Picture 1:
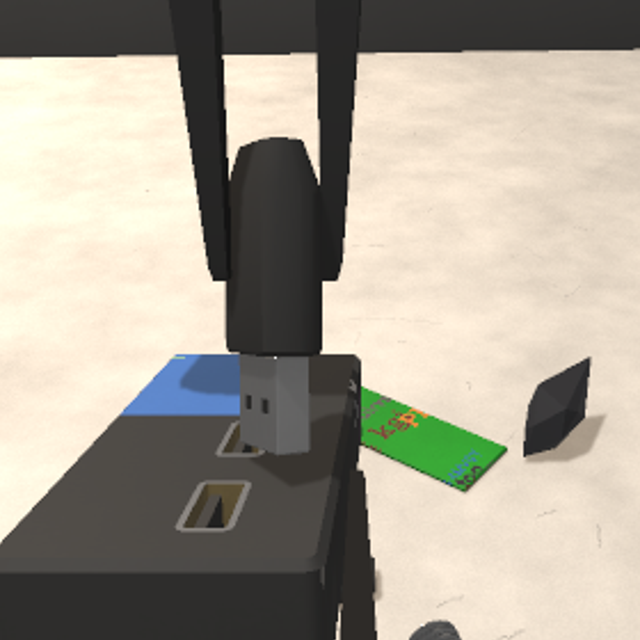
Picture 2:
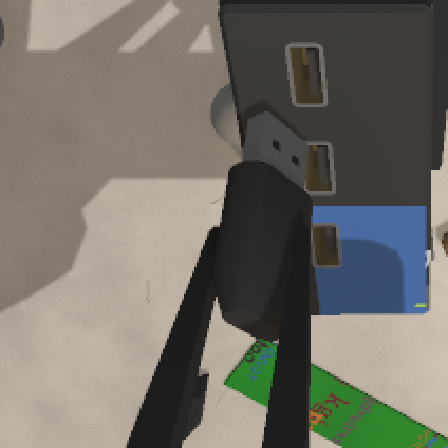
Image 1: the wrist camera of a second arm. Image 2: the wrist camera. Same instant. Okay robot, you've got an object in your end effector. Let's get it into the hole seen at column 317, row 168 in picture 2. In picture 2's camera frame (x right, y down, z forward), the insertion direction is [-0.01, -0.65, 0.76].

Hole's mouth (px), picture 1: (247, 438)
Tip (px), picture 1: (273, 447)
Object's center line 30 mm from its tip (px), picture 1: (271, 209)
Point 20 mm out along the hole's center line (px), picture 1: (240, 299)
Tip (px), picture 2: (279, 131)
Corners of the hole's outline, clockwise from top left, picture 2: (301, 144), (327, 144), (332, 191), (307, 191)
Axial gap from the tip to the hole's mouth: 3.3 mm
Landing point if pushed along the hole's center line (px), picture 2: (281, 120)
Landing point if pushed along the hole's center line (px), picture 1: (274, 471)

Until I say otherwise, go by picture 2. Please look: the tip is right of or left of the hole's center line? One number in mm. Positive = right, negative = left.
-8.0

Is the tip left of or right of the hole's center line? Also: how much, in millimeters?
Left, 8.0 mm

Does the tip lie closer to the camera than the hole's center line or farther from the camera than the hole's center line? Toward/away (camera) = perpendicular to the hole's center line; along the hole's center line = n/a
Closer

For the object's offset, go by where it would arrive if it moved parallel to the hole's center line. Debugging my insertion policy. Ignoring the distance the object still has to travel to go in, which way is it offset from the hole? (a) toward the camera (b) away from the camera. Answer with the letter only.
a

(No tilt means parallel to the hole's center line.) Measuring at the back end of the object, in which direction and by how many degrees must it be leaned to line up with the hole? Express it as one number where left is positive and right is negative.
+3°

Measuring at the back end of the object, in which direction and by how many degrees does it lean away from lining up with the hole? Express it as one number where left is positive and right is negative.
-3°

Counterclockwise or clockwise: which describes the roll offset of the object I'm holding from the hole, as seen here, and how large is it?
Counterclockwise, 32°.

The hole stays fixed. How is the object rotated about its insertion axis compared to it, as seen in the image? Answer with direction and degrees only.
counterclockwise 32 degrees

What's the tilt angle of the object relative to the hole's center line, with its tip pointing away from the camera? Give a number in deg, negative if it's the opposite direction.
-11

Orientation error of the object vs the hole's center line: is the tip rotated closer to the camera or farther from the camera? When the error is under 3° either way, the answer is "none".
Closer

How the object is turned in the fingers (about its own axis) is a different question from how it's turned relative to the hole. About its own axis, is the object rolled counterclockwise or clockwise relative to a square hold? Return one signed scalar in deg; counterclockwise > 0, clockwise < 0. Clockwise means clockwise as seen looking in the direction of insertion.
32
